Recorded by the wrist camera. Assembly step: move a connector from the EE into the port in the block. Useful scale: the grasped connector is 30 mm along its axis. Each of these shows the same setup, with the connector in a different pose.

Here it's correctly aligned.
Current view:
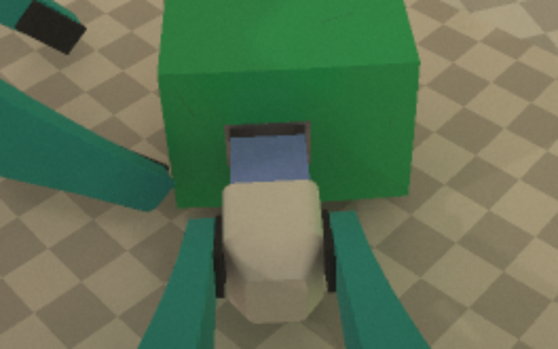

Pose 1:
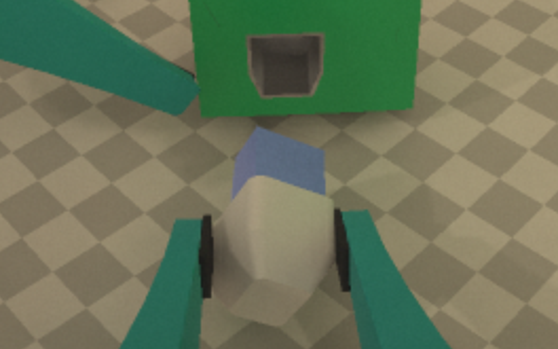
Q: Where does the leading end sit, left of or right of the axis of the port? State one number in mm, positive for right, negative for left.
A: -3.1

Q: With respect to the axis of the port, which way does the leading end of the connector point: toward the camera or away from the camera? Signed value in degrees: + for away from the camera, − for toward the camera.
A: -0.9

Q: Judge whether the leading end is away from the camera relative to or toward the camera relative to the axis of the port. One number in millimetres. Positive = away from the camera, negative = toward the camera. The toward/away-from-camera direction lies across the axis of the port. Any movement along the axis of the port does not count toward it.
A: 1.6

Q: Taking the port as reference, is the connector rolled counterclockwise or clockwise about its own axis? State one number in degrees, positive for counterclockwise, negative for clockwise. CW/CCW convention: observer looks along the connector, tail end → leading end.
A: -28.4

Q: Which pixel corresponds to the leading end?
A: x=272, y=162

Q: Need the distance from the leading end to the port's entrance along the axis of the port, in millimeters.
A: 24.8 mm

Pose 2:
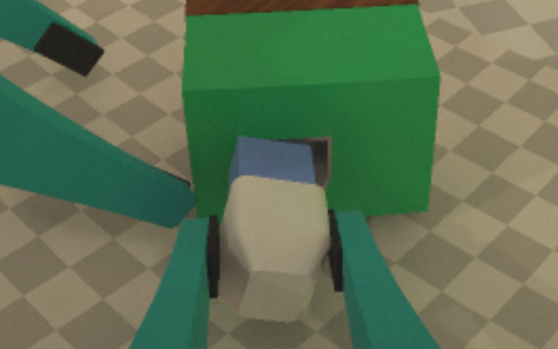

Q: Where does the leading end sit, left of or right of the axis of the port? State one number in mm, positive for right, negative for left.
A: -4.4

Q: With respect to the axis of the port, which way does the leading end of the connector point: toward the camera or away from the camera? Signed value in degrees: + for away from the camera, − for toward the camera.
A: 2.5

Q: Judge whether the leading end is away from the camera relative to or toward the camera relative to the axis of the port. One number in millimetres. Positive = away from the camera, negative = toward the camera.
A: -2.0

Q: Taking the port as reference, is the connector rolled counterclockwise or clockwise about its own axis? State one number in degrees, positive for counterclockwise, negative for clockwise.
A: -14.7

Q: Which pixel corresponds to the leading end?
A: x=265, y=170

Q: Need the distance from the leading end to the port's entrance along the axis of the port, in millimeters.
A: 1.1 mm
